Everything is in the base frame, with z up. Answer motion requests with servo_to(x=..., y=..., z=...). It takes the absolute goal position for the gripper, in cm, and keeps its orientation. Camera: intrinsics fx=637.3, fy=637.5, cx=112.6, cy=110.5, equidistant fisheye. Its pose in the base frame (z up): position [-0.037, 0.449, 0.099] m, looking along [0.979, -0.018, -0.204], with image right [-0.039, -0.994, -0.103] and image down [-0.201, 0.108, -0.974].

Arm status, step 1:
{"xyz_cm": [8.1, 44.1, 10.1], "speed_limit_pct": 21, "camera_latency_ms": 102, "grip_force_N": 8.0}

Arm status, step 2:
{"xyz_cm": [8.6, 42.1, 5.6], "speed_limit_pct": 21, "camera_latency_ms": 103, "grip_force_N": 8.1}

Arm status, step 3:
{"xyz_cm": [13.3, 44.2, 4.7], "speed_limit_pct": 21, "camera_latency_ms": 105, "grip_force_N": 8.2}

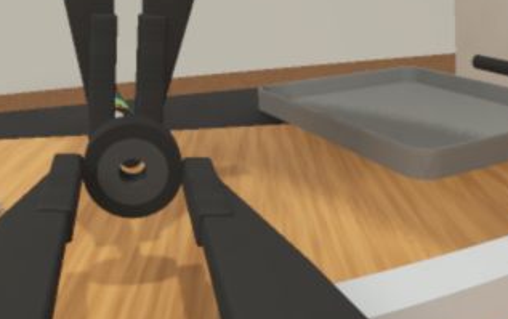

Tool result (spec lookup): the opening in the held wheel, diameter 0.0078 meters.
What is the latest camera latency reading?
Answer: 105 ms
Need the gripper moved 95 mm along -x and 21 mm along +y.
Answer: servo_to(x=3.8, y=46.3, z=4.7)
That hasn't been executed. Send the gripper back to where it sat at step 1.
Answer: servo_to(x=8.1, y=44.1, z=10.1)
